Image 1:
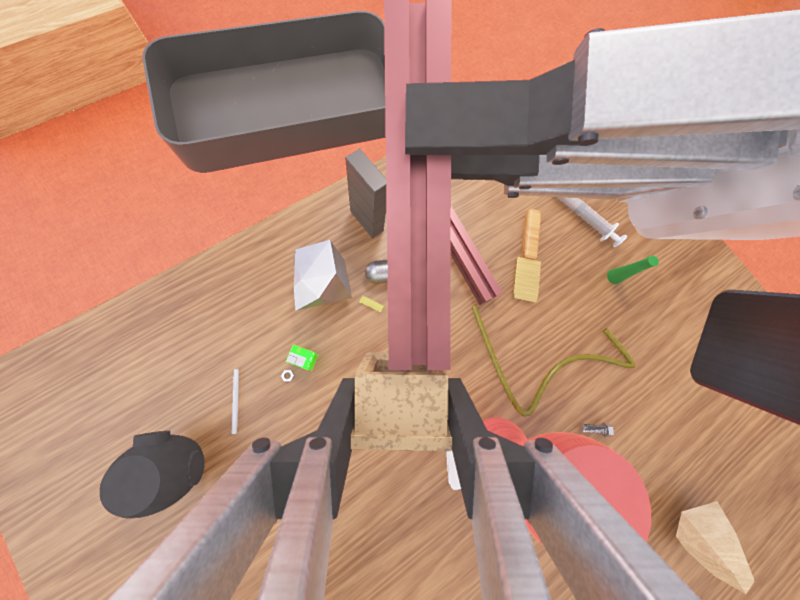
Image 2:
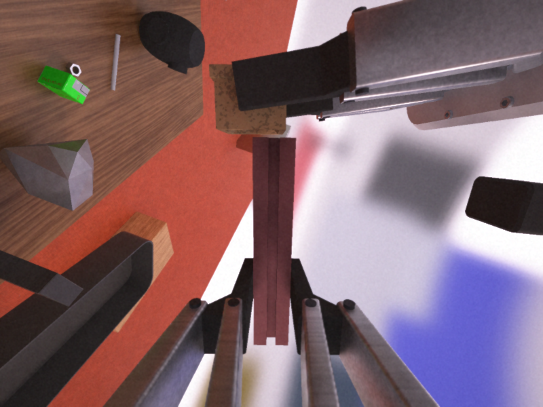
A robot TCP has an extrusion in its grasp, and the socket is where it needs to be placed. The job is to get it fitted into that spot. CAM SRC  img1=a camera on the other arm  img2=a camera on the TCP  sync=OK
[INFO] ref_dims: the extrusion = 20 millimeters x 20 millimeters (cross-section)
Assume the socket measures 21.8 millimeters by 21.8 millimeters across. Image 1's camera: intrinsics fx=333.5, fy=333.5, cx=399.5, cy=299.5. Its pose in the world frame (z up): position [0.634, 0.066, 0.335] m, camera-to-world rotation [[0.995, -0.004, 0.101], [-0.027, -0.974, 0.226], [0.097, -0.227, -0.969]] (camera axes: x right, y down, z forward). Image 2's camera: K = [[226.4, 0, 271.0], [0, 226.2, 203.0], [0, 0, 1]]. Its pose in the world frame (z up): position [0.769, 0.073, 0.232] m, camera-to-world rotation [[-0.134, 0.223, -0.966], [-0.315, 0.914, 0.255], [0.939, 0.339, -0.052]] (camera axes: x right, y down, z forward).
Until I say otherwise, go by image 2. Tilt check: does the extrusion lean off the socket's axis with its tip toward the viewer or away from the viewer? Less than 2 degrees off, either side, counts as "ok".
ok
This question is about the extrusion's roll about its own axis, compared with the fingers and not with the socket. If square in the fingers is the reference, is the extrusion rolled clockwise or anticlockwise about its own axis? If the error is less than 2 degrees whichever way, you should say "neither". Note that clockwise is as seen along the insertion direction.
neither
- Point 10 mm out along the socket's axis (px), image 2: (253, 151)
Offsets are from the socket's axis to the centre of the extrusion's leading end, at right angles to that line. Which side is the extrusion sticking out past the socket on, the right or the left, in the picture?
right
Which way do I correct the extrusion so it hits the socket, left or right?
left
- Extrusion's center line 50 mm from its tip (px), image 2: (272, 232)
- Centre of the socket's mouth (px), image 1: (402, 362)
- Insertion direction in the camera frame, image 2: [0.01, -0.97, -0.23]
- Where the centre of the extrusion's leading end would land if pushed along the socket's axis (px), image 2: (274, 131)
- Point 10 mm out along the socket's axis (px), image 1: (402, 336)
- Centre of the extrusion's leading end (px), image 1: (418, 361)
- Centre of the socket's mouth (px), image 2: (253, 132)
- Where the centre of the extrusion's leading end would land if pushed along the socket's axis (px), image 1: (418, 370)
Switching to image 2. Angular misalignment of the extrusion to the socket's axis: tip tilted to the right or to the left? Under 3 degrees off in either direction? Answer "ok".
ok
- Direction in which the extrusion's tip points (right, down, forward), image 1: [0.01, 1.00, 0.08]
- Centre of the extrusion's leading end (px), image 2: (274, 138)
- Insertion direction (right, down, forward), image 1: [0.00, 1.00, 0.08]
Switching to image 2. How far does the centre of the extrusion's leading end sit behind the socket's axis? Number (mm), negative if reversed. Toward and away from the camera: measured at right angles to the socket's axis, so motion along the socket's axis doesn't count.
-6
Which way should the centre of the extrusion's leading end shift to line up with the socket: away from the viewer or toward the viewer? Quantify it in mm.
Away, 6 mm
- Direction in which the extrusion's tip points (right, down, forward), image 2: [0.01, -0.97, -0.24]
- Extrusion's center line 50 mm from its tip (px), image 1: (417, 218)
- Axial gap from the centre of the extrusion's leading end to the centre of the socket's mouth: 3 mm
